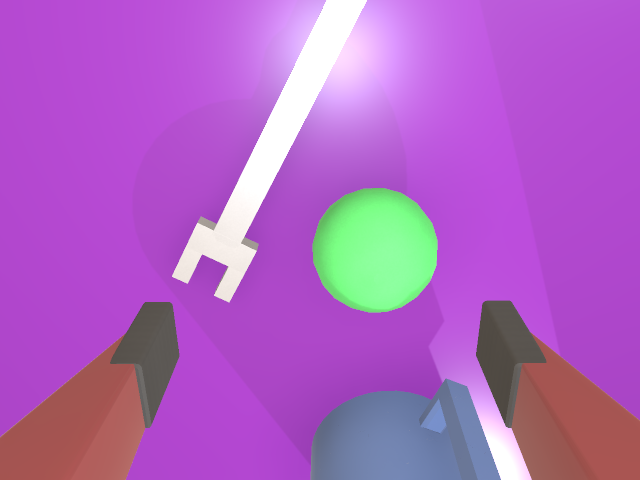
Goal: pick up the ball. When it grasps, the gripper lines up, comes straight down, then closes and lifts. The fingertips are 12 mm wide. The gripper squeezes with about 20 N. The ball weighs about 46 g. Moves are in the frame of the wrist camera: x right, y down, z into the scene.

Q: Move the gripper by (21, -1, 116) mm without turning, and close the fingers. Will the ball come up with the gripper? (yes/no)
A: yes

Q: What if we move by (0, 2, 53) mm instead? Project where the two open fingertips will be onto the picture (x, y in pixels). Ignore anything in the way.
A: (221, 309) and (430, 308)

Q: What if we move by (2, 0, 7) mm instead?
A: (192, 324) and (477, 324)

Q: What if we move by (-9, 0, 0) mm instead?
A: (133, 329) and (434, 329)

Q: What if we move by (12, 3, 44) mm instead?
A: (254, 316) and (475, 315)

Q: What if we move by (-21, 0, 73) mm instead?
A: (171, 296) and (359, 295)

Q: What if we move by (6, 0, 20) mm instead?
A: (222, 316) and (480, 316)
